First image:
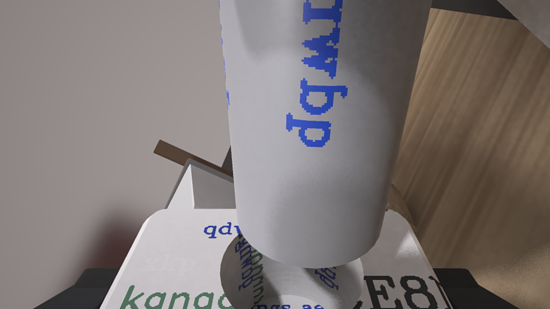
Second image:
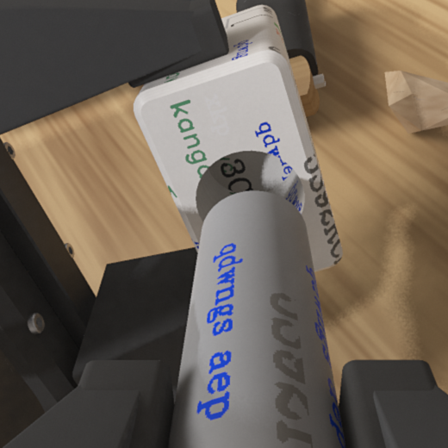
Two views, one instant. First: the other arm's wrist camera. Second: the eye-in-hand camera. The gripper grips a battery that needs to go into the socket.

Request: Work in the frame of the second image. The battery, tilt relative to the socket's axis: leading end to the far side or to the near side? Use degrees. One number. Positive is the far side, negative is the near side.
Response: 0
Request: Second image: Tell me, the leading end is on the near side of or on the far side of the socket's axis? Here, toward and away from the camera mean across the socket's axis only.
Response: far side
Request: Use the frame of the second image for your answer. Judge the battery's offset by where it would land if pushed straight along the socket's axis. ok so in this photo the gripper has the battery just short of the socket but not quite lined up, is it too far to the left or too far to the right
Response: too far to the right
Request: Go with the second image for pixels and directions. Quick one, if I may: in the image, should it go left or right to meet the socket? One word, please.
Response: left
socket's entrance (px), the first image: (291, 264)
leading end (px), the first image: (308, 213)
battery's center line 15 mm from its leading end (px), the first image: (313, 120)
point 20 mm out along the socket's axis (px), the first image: (294, 161)
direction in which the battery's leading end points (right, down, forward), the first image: [0.00, 0.86, 0.51]
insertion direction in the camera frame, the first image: [0.00, 0.86, 0.51]
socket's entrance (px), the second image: (249, 200)
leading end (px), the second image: (254, 236)
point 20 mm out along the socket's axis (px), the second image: (249, 254)
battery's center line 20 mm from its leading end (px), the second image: (254, 302)
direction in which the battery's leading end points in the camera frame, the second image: [0.02, -0.49, 0.87]
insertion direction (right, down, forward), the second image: [0.02, -0.49, 0.87]
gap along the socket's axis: 11 mm
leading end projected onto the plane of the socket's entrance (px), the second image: (253, 208)
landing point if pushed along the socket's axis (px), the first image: (304, 263)
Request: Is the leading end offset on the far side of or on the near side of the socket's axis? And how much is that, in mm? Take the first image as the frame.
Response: 0 mm
